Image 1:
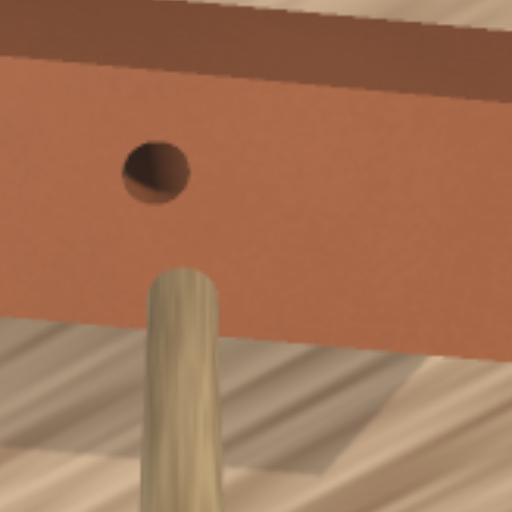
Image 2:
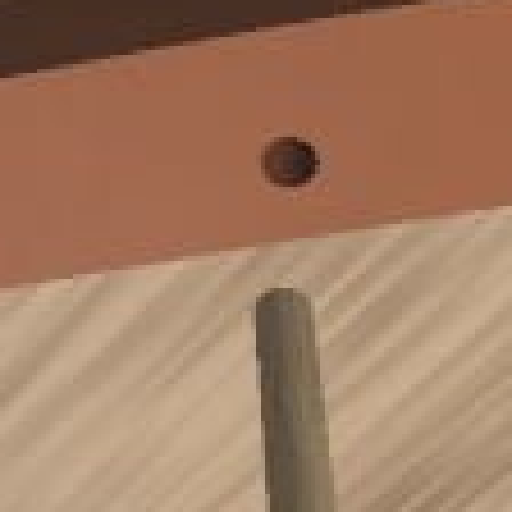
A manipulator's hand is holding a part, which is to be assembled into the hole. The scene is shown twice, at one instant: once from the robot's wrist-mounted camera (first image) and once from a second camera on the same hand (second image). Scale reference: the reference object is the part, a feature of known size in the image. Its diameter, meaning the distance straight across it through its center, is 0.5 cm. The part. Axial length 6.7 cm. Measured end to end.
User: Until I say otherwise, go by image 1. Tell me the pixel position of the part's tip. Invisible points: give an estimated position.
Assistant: x=182, y=296
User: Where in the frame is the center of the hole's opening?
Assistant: x=156, y=173
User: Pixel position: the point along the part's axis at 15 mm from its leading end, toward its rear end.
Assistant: x=182, y=399
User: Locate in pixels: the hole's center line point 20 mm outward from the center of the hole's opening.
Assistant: x=174, y=270
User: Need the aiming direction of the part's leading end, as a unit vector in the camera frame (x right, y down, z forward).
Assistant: [0.11, -0.50, 0.86]
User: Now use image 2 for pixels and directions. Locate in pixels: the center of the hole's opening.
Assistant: x=289, y=162
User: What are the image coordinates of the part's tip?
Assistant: x=283, y=310
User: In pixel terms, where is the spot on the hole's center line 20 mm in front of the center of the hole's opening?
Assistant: x=286, y=279
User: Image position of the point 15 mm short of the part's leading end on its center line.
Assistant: x=292, y=412
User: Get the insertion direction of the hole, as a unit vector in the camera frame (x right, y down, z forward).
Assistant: [0.02, -0.62, 0.78]
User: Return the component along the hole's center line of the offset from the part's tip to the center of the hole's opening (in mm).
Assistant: 24.6
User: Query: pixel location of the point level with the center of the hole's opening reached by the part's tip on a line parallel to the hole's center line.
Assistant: x=287, y=163
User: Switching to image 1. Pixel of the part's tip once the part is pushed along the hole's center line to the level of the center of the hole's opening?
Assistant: x=158, y=173
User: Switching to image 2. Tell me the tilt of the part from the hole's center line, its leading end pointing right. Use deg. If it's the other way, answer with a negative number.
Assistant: -4
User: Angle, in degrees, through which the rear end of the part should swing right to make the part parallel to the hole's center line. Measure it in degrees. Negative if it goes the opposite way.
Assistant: -4
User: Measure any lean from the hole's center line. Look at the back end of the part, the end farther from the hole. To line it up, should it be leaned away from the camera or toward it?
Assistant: Away
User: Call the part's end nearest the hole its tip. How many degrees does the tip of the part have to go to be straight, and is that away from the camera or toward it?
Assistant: 3°, toward the camera
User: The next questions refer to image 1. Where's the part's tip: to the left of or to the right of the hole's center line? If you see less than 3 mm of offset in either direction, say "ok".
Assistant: ok
